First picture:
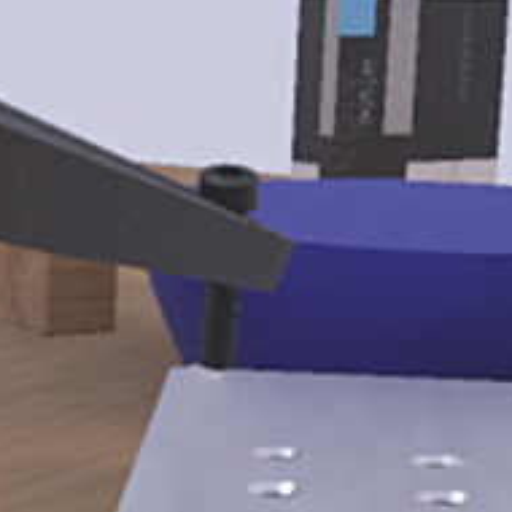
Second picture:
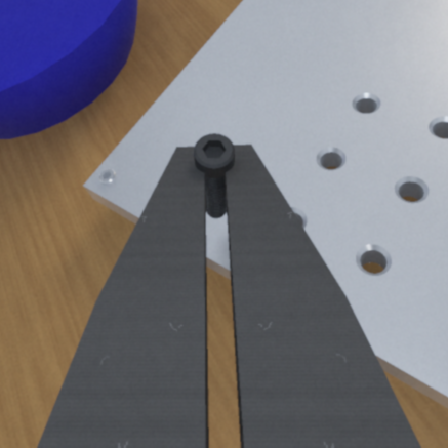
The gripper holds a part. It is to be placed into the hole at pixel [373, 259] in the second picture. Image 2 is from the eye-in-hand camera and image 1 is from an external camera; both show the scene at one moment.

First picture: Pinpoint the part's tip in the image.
(216, 364)

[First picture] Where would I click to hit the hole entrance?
(277, 489)

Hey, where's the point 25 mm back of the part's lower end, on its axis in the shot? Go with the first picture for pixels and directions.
(228, 183)

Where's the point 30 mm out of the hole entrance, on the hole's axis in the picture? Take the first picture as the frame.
(290, 237)

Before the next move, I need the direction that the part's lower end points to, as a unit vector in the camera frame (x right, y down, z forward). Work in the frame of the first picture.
[-0.03, 0.88, 0.47]

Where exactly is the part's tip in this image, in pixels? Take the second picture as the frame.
(216, 209)

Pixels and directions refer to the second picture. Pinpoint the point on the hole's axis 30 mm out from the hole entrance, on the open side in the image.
(377, 184)

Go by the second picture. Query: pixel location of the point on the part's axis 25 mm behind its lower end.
(214, 153)

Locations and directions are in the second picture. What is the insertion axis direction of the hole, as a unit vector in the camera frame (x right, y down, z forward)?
[0.26, 0.60, 0.75]

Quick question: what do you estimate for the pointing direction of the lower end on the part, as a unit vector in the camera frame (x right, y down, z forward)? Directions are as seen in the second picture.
[0.07, 0.54, 0.84]

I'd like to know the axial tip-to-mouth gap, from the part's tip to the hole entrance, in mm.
9 mm

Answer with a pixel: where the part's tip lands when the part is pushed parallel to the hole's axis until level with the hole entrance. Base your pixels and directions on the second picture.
(223, 227)

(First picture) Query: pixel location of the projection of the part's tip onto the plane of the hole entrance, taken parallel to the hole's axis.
(213, 428)

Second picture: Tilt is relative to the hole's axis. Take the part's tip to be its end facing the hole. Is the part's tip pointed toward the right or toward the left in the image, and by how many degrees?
Toward the left, 11°

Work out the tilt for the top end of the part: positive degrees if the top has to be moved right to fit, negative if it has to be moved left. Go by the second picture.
-11°

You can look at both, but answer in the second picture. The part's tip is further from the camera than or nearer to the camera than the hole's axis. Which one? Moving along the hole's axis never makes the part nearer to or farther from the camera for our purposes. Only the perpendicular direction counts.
further

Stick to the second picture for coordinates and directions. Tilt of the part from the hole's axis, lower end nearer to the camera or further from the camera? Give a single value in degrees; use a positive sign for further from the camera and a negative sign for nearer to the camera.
7

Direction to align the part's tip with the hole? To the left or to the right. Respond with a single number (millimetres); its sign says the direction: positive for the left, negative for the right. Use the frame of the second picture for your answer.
-31
